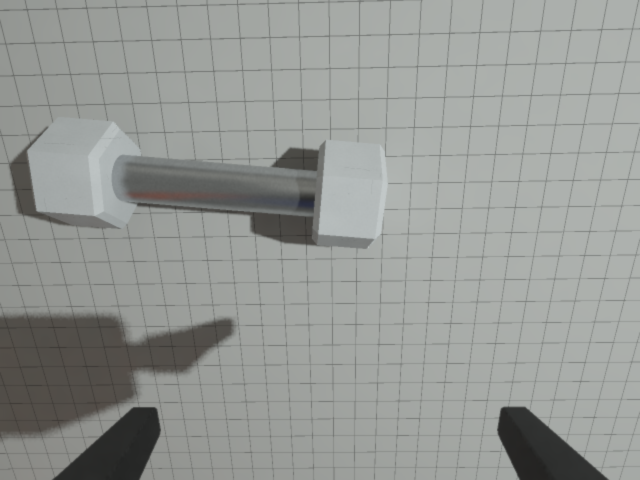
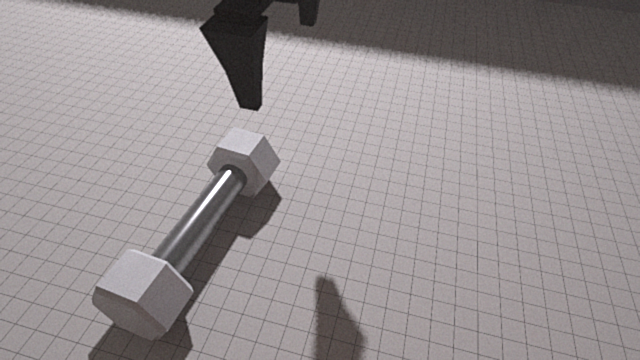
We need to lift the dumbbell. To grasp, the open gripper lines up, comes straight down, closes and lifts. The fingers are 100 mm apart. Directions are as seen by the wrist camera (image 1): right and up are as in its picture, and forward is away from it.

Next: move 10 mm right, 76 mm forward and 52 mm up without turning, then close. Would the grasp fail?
Yes

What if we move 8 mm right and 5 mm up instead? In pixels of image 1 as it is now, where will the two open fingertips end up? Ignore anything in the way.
(185, 403) and (525, 402)

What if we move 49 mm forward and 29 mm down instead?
(206, 435) and (445, 435)

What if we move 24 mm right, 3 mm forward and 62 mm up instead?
(242, 211) and (574, 208)

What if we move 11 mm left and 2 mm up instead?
(123, 411) and (462, 410)

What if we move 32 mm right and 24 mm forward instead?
(277, 388) and (559, 388)

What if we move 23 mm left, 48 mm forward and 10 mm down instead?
(150, 389) and (389, 388)

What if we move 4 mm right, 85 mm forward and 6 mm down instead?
(235, 355) and (430, 354)
